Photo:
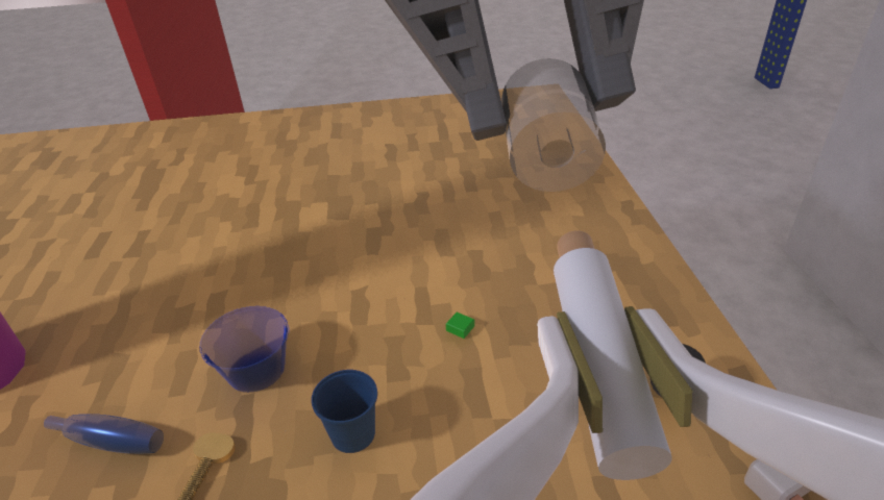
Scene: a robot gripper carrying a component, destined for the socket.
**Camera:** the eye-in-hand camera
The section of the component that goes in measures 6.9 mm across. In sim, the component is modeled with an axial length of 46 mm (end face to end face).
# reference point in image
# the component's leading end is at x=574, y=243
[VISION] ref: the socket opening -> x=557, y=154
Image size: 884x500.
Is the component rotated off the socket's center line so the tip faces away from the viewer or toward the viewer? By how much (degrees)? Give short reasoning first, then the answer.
If it were straight, the component would be seen about 45° from end-on
It's seen about 45° from end-on
Its back end leans 45 - 45 = 0°
=> 0°
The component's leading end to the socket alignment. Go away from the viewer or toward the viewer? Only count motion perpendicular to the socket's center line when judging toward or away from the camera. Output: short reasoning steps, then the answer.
Tip at x=574, y=243, socket at x=557, y=154
Gap along the axis ≈ 21.3 mm
Pushed straight in, it lands at x=558, y=177
Its miss has a component of 23.4 px away from the viewer
Scale that way ≈ 3.65 px/mm
Offset = 23.4 / 3.65 = 6.4 mm
=> toward
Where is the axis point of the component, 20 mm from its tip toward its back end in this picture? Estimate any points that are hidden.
x=595, y=322
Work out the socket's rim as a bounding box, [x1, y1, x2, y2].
[540, 139, 574, 167]
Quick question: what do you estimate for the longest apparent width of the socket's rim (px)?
35
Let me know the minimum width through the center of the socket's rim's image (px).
27
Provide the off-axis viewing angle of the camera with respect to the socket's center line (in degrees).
36
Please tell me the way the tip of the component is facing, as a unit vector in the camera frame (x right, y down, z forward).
[-0.03, -0.69, 0.72]
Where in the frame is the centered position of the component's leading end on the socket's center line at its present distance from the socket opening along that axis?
x=572, y=218
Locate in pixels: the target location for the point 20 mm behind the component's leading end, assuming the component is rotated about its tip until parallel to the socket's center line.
x=592, y=321
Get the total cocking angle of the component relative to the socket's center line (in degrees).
2
